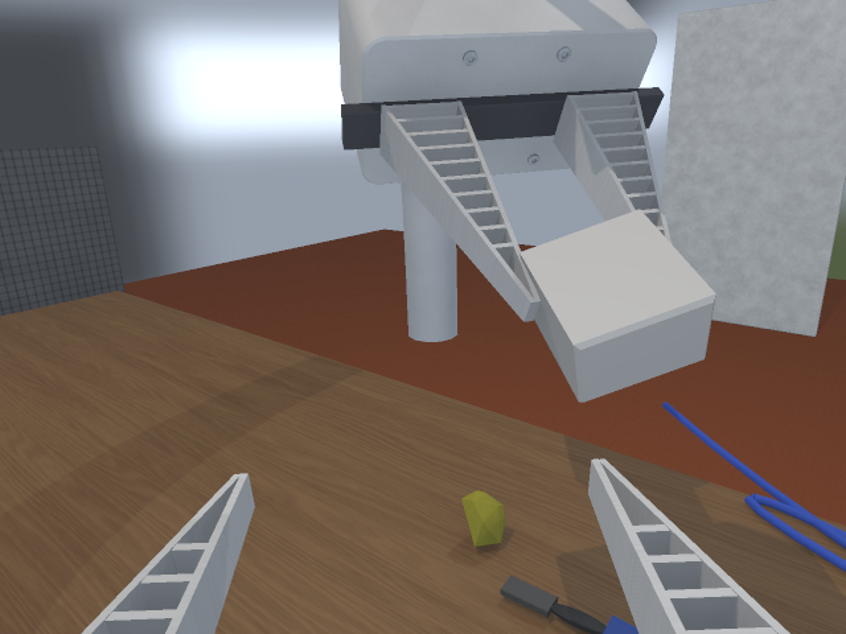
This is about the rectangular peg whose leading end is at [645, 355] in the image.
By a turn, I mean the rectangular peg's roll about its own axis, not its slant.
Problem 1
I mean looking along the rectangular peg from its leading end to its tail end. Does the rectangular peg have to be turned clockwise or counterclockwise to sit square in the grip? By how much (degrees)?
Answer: 18 degrees clockwise

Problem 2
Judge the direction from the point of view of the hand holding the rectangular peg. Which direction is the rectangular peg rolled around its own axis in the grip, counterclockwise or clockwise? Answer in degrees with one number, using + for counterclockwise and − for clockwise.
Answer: -18

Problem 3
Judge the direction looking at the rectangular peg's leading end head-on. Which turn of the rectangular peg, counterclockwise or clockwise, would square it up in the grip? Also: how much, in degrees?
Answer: 18 degrees clockwise

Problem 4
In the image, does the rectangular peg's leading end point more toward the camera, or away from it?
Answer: Toward
